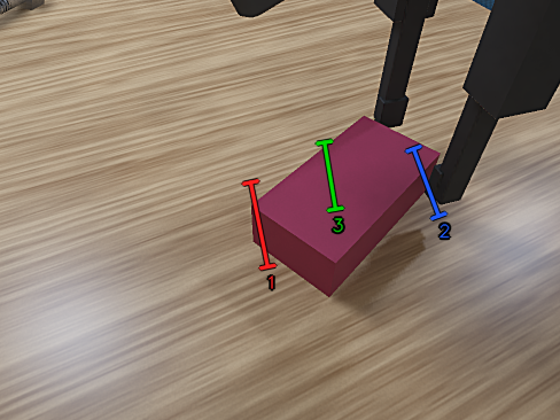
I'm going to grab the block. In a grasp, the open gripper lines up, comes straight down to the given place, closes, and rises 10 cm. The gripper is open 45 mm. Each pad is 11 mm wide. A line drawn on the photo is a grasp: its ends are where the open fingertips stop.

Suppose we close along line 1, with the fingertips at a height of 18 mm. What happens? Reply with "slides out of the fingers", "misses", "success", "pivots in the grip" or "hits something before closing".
slides out of the fingers
